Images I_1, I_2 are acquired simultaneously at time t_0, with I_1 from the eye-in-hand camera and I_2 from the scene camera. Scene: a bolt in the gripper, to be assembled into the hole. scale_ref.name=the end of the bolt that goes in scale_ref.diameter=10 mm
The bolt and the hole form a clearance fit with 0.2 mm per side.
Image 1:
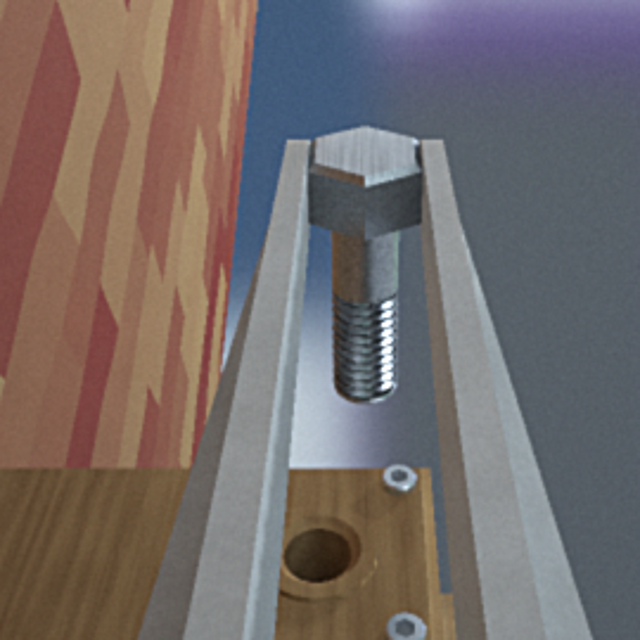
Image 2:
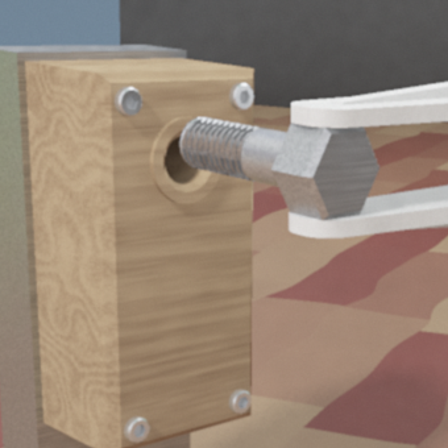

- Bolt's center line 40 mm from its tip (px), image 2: (346, 173)
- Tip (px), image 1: (365, 385)
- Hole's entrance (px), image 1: (317, 548)
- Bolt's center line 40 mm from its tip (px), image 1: (365, 150)
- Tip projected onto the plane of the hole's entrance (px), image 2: (137, 129)
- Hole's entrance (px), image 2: (188, 160)
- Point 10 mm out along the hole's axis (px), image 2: (218, 167)
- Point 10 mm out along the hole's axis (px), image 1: (316, 497)
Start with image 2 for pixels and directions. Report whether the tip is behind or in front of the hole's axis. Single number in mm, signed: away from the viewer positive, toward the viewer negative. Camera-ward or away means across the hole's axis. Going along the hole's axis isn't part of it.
-14
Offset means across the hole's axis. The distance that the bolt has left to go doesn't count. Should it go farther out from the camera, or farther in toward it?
Farther out from the camera, 14 mm.
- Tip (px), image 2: (199, 142)
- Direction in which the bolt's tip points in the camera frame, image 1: [0.00, 0.91, 0.41]
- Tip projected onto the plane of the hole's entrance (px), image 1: (365, 485)
